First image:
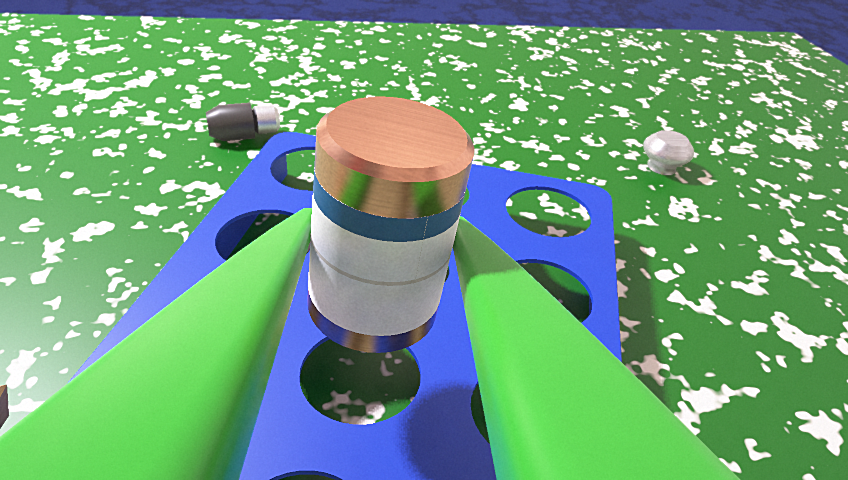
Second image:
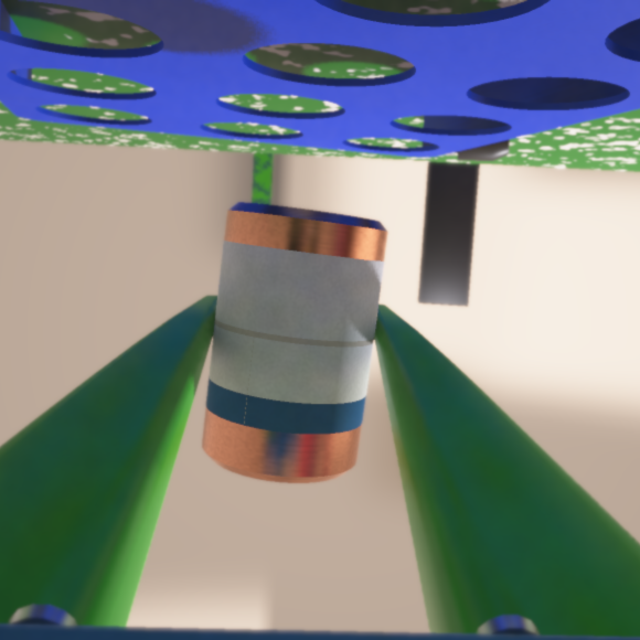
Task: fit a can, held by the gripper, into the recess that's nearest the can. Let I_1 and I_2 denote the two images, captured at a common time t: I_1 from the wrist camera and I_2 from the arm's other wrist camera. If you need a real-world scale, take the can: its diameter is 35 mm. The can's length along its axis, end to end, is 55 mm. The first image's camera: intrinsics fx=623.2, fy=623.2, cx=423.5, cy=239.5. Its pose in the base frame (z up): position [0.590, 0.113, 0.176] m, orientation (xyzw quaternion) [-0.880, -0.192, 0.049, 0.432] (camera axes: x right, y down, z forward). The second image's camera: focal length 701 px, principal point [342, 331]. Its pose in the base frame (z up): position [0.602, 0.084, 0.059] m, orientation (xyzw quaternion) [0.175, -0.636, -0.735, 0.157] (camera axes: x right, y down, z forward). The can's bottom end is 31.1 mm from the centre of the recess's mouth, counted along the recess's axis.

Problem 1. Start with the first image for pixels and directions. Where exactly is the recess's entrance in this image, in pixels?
[360, 372]

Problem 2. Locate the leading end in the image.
[372, 308]

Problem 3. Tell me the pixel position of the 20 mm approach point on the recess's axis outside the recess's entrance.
[362, 327]

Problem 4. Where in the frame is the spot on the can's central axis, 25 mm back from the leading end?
[382, 237]

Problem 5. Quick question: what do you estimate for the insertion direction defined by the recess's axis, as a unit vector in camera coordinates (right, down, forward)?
[-0.08, 0.78, 0.62]

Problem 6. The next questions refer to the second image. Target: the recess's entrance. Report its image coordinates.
[329, 67]

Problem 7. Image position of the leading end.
[309, 212]

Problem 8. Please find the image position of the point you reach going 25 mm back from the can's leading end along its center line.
[295, 326]

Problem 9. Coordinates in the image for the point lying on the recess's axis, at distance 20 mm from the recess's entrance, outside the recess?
[324, 162]

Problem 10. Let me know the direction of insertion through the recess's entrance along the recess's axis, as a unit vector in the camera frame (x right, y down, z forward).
[0.06, -0.99, -0.13]

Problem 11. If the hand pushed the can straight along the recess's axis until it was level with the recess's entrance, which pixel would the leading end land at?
[317, 62]

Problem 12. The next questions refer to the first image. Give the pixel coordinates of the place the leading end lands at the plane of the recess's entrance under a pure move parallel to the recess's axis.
[369, 380]

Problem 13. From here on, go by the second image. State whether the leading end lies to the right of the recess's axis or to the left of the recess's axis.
Left

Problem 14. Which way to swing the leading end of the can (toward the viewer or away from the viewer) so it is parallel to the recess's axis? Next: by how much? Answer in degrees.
0 degrees

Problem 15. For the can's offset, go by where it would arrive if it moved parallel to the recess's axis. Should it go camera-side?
No.

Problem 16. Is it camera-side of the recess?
Yes.

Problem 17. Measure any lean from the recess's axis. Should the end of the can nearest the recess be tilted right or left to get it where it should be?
left

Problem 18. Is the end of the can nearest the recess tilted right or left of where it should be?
right

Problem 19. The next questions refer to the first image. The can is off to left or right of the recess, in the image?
Right

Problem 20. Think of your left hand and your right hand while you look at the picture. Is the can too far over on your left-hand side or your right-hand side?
It's too far over on the right-hand side.
